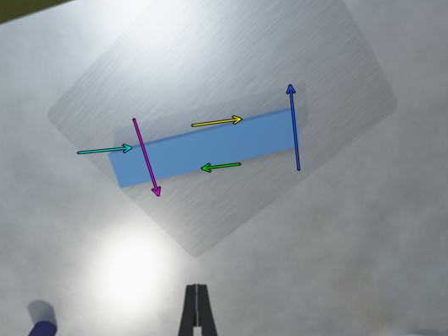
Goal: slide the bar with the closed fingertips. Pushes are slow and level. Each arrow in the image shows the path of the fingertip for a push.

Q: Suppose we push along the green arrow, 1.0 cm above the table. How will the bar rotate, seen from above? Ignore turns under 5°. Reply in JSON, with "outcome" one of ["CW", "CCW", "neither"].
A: {"outcome": "neither"}
